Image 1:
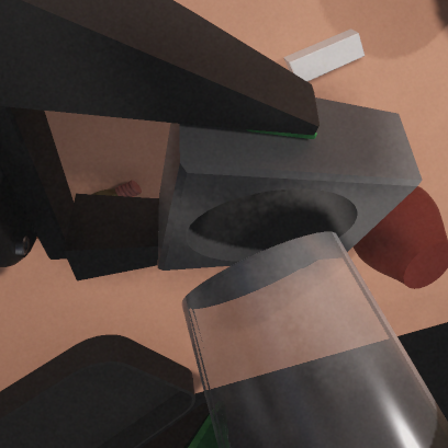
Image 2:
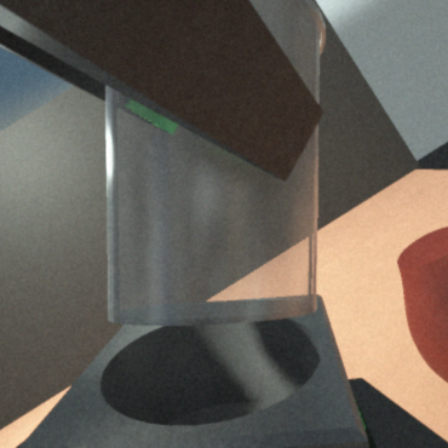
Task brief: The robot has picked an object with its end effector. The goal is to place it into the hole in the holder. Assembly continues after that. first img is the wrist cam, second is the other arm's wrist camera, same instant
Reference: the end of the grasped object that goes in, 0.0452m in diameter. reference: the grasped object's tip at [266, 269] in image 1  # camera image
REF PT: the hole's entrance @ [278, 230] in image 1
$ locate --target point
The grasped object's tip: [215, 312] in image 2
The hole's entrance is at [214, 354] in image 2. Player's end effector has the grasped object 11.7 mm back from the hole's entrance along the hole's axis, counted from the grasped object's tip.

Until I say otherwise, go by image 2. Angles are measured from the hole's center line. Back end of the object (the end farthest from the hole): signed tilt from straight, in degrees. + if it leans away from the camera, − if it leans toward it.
15.9°
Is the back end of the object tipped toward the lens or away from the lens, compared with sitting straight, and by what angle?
Away from the lens, 15.9°
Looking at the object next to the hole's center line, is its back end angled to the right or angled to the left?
right
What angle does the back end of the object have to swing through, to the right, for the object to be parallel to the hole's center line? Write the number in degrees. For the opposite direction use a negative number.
-5.0
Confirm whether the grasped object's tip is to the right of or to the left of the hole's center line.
right
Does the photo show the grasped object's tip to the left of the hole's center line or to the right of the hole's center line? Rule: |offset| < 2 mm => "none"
none
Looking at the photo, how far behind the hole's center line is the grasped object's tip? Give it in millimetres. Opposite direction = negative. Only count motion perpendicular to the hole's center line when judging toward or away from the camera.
-4.7
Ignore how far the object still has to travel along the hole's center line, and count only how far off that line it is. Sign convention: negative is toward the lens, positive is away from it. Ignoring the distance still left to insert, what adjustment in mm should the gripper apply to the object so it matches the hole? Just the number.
4.7
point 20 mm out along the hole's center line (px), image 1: [287, 293]
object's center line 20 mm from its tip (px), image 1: [293, 333]
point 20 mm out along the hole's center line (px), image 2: [208, 270]
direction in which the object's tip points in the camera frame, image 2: [0.03, 0.96, -0.26]
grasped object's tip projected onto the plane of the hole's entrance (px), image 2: [219, 363]
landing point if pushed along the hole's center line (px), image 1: [262, 233]
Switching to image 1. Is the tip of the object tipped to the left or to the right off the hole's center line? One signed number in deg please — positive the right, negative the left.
-14.9
